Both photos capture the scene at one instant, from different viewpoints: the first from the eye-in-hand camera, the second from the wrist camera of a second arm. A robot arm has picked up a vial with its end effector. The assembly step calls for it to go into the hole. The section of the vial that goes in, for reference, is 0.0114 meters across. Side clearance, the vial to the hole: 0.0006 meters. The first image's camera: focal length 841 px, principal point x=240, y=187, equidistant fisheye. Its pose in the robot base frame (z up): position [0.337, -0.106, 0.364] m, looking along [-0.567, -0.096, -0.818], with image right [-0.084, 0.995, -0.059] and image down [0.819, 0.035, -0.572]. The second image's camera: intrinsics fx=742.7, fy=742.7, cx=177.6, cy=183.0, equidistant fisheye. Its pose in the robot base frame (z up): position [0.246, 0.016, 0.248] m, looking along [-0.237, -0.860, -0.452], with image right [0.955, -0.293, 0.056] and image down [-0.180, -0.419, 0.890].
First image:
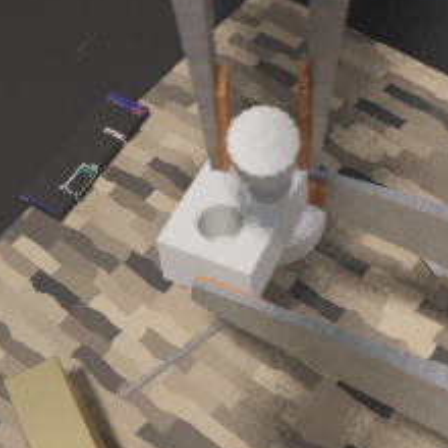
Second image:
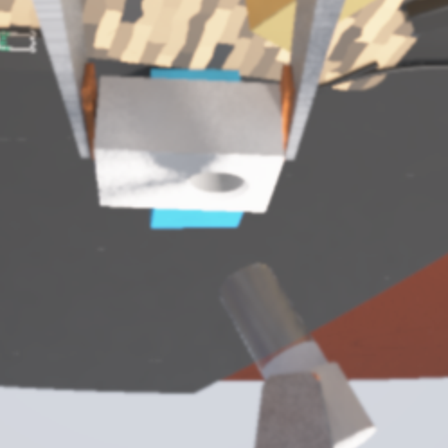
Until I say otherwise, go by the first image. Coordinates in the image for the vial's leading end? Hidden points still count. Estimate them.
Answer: x=268, y=180

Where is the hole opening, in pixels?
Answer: x=220, y=219

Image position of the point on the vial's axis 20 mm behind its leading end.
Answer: x=266, y=161

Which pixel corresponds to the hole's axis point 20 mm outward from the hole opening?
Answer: x=215, y=172

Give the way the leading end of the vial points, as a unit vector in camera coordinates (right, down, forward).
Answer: [0.06, 0.20, 0.98]

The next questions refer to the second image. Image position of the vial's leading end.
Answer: x=243, y=280

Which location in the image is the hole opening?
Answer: x=216, y=186

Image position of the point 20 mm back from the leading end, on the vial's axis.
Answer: x=292, y=365

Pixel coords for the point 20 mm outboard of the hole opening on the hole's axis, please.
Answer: x=217, y=268

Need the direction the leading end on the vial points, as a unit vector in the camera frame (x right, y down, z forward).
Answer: [-0.42, -0.73, 0.54]

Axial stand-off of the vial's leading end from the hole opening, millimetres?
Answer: 28.1 mm

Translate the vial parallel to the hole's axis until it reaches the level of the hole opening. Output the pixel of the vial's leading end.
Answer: x=241, y=153

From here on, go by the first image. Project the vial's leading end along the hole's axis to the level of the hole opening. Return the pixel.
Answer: x=269, y=248

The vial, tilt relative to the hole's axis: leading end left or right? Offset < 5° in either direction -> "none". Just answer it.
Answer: none

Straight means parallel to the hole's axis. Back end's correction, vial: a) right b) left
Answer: a

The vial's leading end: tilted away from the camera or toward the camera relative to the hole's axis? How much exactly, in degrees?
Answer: Away, 28°

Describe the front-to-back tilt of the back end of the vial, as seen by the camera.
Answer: Leaning toward the camera

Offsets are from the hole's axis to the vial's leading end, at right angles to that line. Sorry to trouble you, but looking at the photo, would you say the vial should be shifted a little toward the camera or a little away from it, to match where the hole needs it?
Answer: away

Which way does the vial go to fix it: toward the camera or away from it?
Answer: Away from the camera, 10.7 mm.

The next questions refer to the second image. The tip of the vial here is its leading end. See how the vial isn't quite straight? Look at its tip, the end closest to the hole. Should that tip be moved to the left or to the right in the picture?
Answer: Right

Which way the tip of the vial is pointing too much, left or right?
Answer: It points too much to the left.

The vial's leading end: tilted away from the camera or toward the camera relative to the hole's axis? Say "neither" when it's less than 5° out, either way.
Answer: Away

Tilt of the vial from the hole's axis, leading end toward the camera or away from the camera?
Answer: Away
